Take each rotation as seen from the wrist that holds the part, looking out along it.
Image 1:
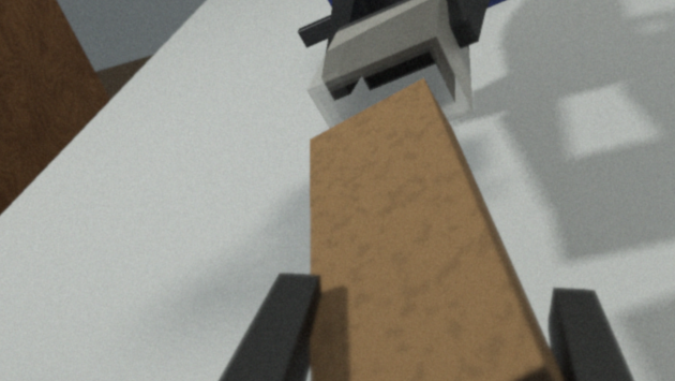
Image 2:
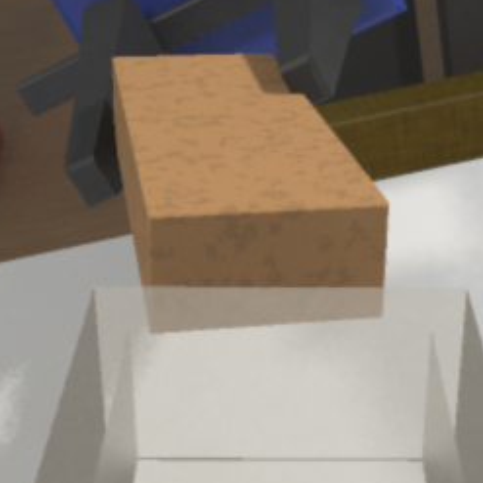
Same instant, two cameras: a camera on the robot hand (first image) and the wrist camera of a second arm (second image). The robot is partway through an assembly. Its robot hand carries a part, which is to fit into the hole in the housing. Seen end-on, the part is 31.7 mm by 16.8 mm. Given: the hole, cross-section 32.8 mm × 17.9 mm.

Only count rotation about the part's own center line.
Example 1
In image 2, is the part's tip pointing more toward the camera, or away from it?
Toward
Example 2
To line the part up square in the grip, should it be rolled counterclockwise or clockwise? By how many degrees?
Clockwise, 29°
